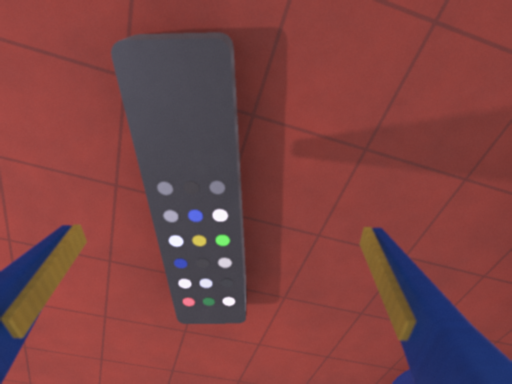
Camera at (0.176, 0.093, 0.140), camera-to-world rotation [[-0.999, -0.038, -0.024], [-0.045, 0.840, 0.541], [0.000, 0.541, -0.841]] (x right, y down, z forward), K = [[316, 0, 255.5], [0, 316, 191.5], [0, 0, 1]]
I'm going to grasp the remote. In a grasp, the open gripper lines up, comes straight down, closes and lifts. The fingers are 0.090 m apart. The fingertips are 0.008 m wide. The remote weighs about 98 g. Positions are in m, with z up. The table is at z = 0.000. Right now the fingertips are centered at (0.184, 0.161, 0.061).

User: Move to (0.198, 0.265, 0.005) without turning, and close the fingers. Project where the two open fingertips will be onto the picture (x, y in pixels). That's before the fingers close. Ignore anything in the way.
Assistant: (141, 299) and (279, 300)

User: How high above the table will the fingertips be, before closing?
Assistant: 0.005 m

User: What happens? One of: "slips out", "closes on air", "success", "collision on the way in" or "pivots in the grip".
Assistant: success
